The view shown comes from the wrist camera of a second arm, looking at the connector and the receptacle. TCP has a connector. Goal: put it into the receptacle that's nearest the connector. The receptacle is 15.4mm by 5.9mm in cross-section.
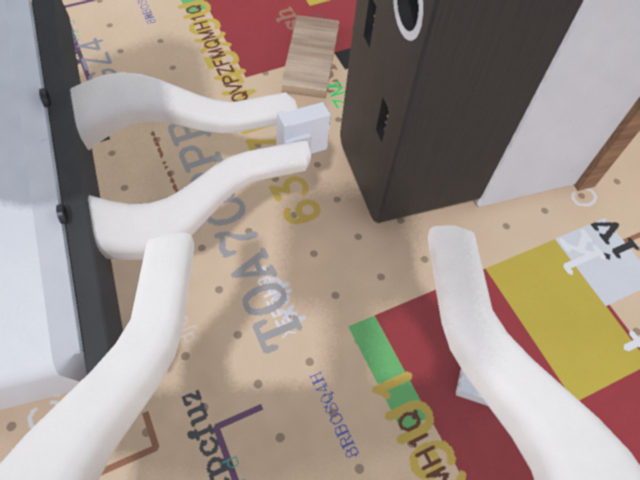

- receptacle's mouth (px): (382, 120)
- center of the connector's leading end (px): (325, 126)
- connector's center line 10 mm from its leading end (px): (295, 134)
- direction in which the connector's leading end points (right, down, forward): [0.92, -0.30, 0.26]
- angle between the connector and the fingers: 8°
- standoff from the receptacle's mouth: 19.6 mm
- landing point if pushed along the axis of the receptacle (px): (385, 114)
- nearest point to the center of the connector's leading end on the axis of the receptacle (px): (323, 132)

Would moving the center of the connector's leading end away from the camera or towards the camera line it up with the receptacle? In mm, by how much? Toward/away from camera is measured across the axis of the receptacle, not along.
away, 4.2 mm

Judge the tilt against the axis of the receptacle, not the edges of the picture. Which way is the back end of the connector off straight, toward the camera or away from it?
Toward the camera, by 5°.

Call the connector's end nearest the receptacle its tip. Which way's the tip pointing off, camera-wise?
Away from the camera.

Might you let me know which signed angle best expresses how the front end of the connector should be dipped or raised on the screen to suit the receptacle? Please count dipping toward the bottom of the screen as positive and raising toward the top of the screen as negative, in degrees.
+4°

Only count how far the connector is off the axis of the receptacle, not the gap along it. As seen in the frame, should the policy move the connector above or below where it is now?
Below

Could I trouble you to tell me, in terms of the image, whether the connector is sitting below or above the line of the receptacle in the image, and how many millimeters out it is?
Above, 1.7 mm

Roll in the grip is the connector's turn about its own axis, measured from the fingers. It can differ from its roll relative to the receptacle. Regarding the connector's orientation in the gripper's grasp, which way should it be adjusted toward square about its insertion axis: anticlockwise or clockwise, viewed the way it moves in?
Clockwise
